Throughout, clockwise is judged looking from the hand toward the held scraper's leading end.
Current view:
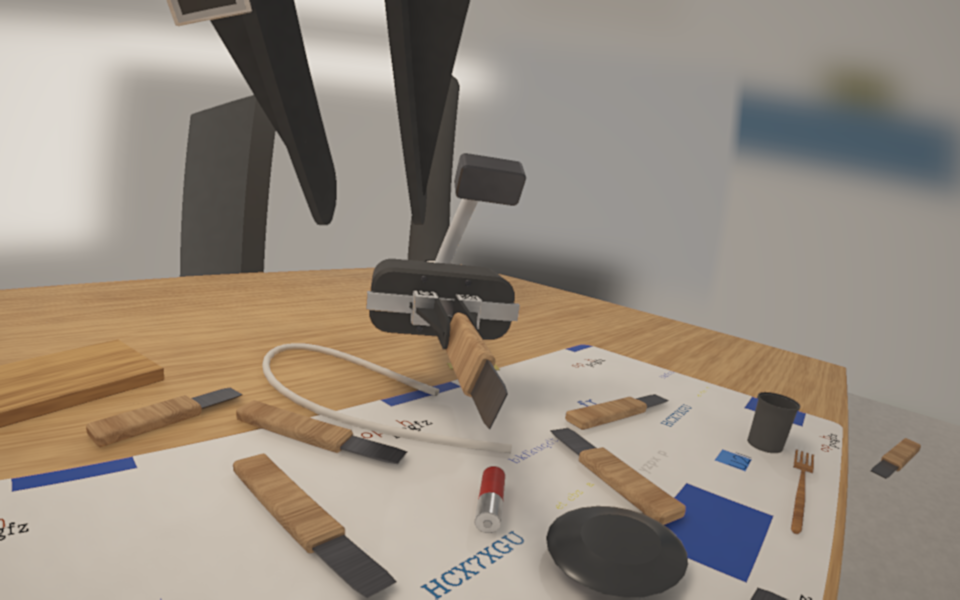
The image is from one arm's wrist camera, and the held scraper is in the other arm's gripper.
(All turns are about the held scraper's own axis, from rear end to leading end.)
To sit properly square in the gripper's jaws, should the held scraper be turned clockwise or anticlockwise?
clockwise

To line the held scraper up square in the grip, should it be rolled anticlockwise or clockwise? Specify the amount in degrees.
18° clockwise
